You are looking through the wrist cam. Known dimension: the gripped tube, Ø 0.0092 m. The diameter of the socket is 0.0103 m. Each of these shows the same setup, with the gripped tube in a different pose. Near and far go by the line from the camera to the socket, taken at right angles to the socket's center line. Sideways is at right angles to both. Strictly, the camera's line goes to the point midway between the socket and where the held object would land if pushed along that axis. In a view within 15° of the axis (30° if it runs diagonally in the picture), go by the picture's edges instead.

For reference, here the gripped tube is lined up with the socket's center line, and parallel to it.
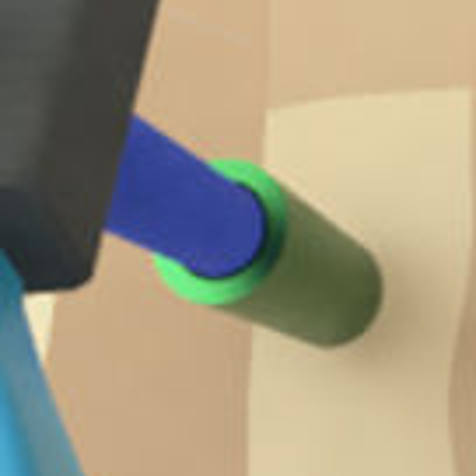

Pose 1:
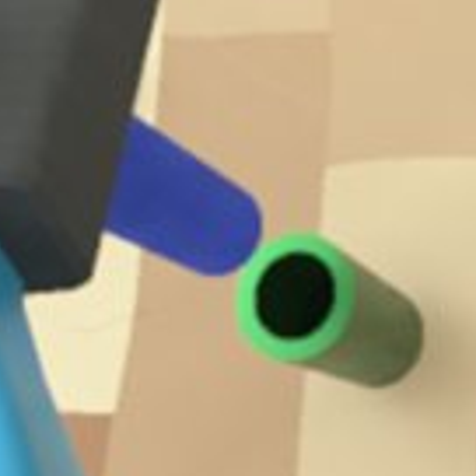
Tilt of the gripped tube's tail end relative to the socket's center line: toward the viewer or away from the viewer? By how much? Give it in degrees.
0°
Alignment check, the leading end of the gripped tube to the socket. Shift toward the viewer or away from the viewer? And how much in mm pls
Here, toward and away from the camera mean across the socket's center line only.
Toward, 3 mm
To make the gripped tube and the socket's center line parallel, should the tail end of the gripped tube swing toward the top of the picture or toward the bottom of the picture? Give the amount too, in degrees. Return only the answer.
0°
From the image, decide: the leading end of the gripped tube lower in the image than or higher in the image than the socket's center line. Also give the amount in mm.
Higher, 2 mm

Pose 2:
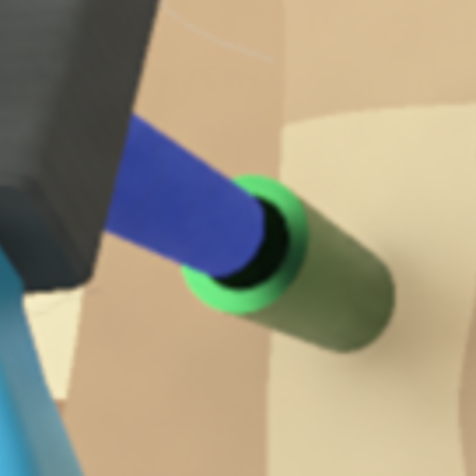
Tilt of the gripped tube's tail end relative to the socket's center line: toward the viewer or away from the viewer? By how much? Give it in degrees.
0°
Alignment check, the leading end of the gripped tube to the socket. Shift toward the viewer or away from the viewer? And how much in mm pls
0 mm
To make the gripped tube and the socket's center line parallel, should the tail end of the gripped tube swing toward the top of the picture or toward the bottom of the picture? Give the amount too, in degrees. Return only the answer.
0°
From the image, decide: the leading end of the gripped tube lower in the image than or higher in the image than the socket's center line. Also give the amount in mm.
0 mm

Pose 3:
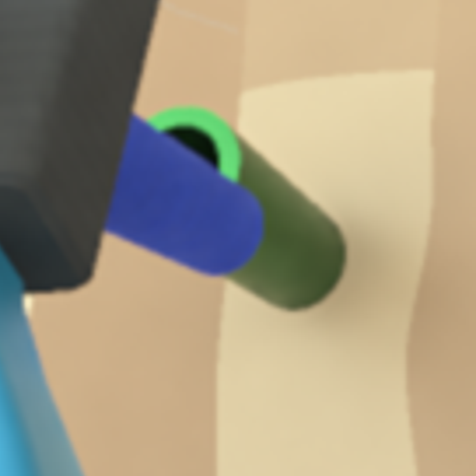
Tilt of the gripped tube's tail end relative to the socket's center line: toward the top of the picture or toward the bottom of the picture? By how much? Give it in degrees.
Down, 3°
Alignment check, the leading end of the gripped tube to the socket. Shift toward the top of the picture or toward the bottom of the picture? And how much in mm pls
Up, 8 mm
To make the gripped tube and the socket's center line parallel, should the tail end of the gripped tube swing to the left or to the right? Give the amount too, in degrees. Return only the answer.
Left, 1°
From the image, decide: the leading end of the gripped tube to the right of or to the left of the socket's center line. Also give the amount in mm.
Right, 9 mm

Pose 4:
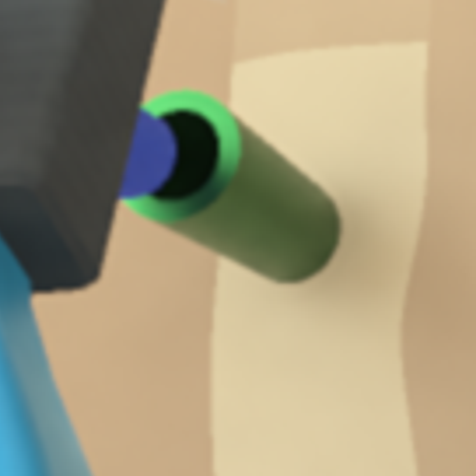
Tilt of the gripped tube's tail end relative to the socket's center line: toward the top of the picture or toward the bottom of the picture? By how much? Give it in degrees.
Down, 7°
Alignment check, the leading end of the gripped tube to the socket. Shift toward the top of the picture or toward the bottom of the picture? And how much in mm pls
Up, 1 mm
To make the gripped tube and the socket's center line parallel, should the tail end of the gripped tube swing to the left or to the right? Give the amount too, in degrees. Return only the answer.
Left, 9°
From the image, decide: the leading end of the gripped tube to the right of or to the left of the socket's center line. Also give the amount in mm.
Left, 3 mm

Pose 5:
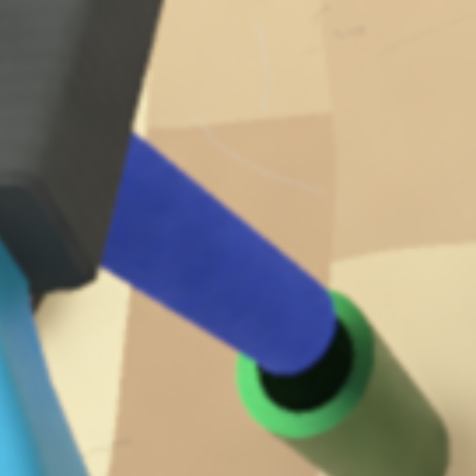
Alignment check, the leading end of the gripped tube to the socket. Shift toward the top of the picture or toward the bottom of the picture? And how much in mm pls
Down, 1 mm
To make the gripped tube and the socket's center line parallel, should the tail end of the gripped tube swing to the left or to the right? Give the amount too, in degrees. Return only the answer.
Right, 7°
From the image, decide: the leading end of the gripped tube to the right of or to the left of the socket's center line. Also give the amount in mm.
0 mm

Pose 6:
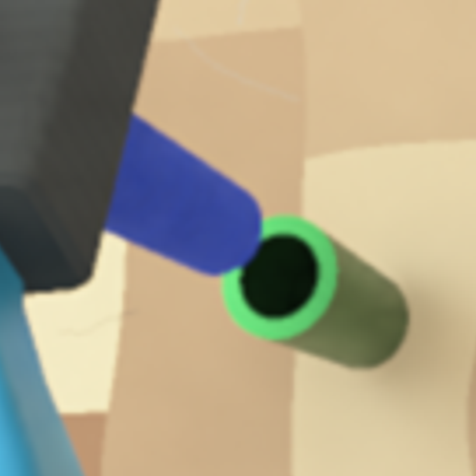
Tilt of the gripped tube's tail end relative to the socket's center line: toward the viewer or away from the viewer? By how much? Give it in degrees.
0°
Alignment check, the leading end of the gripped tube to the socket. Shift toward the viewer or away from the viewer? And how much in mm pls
Away, 1 mm
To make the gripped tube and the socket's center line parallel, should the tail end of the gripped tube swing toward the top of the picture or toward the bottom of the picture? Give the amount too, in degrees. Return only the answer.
0°
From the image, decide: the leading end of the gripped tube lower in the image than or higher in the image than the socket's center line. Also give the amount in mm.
Higher, 1 mm

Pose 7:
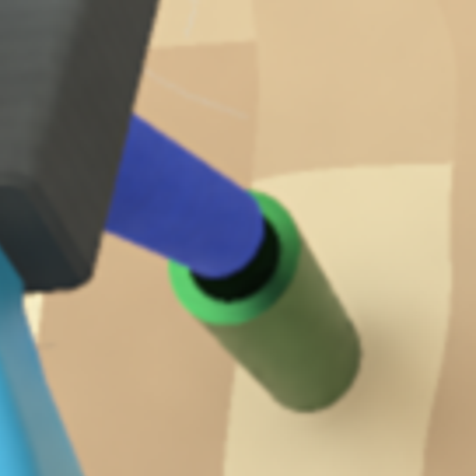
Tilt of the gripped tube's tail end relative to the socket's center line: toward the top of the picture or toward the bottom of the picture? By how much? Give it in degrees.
Down, 7°
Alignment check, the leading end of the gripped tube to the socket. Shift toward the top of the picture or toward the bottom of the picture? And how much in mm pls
0 mm
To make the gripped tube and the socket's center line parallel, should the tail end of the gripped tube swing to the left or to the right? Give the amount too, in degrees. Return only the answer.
Right, 4°
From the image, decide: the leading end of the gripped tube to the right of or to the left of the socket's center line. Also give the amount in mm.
0 mm
